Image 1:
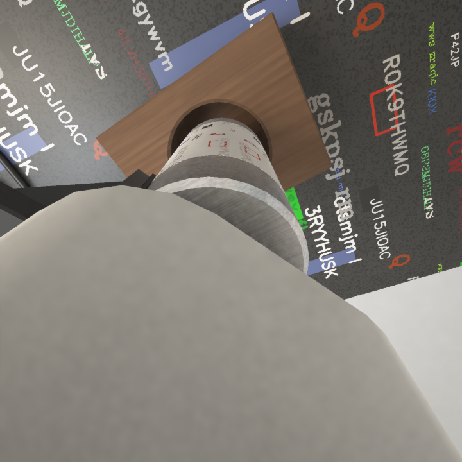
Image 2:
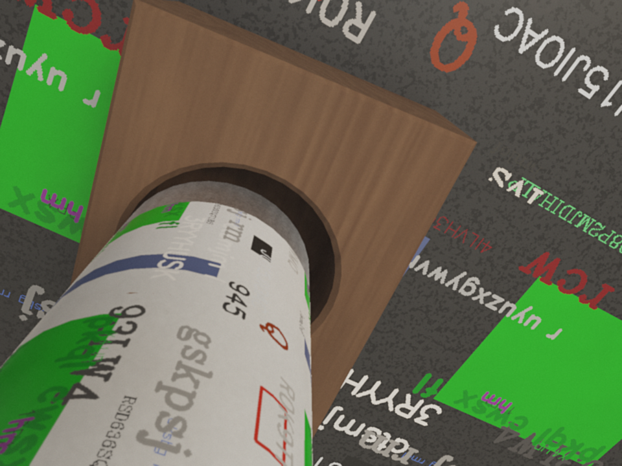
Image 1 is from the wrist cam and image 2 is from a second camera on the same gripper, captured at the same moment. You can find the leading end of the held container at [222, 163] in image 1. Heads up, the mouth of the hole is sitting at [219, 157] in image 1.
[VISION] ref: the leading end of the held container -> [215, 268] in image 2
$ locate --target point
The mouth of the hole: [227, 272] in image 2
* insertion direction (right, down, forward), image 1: [0.00, -0.50, 0.86]
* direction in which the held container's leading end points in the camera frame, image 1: [0.01, -0.51, 0.86]
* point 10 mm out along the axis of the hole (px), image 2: [222, 288]
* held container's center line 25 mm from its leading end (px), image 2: [199, 312]
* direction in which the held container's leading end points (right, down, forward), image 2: [-0.01, -0.42, 0.91]
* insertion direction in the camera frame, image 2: [-0.01, -0.42, 0.91]
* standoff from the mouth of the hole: 1 mm
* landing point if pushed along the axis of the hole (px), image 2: [215, 267]
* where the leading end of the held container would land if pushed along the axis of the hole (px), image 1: [222, 163]
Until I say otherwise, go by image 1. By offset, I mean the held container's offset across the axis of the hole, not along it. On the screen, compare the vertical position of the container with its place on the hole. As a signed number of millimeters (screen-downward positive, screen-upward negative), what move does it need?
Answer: -4 mm
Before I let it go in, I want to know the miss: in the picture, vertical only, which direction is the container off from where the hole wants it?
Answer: Down
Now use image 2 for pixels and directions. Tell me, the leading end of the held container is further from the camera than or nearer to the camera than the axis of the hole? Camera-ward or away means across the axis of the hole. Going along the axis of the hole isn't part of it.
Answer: nearer
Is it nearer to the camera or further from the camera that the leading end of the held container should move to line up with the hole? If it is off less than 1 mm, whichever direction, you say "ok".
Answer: ok
